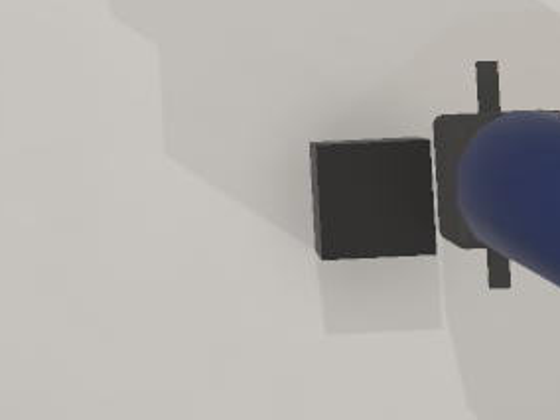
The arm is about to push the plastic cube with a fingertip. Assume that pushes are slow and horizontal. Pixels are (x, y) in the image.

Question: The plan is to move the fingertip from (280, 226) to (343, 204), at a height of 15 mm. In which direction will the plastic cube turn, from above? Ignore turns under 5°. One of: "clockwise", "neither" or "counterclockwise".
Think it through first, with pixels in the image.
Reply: In the image, it goes mostly right.
The center of mass is at (371, 196).
The push's line passes through the center of mass.
Pushing right, through the center of mass, slides it with almost no turn.
Answer: neither
